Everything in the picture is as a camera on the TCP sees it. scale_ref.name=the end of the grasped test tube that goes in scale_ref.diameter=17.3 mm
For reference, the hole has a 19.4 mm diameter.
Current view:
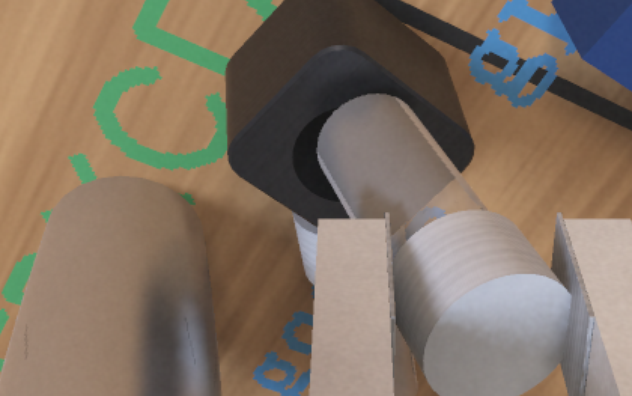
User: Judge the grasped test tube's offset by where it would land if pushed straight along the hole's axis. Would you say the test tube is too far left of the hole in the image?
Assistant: No
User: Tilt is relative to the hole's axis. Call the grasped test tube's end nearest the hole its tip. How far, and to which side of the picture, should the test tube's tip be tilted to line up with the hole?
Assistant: 12° to the right
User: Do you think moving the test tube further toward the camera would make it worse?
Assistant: Yes
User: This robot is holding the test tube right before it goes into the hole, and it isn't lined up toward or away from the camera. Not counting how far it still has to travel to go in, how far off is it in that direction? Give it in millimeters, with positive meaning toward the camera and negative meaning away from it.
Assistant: +5 mm
